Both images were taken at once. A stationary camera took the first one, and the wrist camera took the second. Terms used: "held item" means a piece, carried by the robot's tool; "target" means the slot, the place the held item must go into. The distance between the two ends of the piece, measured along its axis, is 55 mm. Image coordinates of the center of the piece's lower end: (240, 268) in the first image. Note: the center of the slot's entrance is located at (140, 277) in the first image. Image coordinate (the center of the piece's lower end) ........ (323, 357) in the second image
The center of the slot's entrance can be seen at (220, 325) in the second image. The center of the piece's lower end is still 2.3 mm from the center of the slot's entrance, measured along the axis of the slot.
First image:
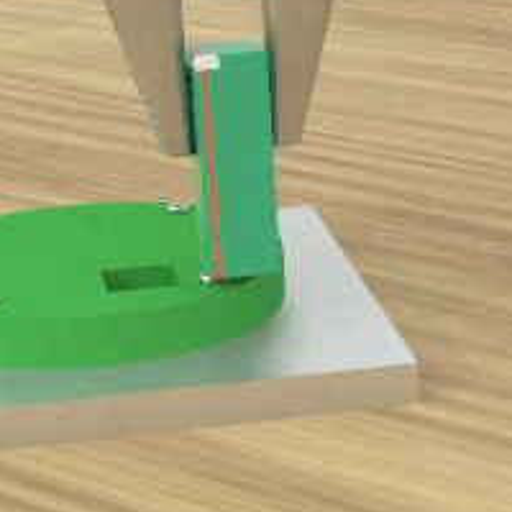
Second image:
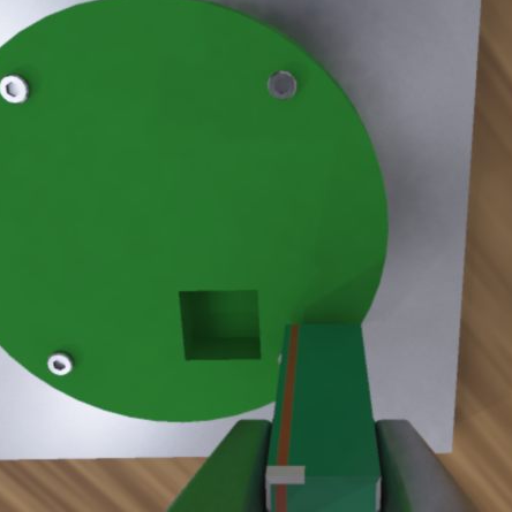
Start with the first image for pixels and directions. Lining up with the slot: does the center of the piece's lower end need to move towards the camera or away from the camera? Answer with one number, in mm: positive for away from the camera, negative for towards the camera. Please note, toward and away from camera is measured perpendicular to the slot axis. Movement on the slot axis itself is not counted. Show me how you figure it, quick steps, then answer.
The first image: tip at (240, 268), slot at (140, 277)
The second image: tip at (323, 357), slot at (220, 325)
Let g be the gap along the axis, d the offset away from the first image's camera, and s the offset to the right in the first image
s ≈ 24.5 mm
In the first image it looks 0.6 mm out along the axis: 0.95 g + 0.3 d - 0.01 s = 0.6
In the second image it looks 0.6 mm out along the axis: 0.48 g - 0.86 d - 0.19 s = 0.6
Solving: g = 2.4 mm, d = -4.8 mm
Answer: +4.8

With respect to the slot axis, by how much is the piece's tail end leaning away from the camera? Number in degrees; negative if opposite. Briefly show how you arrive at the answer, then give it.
If it were straight, the piece would be seen about 73° from end-on
It's seen about 75° from end-on
Its tail end leans 75 - 73 = 2° away from the camera, so its tip points towards the camera
Answer: +2

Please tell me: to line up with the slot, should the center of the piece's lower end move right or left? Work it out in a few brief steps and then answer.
Tip at (240, 268), slot at (140, 277)
Gap along the axis ≈ 2.3 mm
Pushed straight in, it lands at (241, 277)
Its miss has a component of 100.3 px right
Scale that way ≈ 4.1 px/mm
Offset = 100.3 / 4.1 = 24.5 mm
Answer: Left

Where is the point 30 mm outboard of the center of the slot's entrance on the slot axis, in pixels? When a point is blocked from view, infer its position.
(132, 159)

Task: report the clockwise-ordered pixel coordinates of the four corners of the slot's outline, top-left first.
(100, 270), (173, 263), (182, 285), (107, 292)

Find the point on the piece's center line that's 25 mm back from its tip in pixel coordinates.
(233, 168)

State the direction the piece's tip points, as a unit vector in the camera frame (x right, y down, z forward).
[0.05, 0.97, 0.25]

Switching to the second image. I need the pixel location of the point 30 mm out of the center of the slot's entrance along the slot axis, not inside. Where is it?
(198, 399)

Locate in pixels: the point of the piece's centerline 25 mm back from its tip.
(323, 418)

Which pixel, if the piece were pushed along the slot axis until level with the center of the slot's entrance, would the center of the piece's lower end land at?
(323, 352)

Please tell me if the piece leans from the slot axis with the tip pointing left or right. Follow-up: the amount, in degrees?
1° right
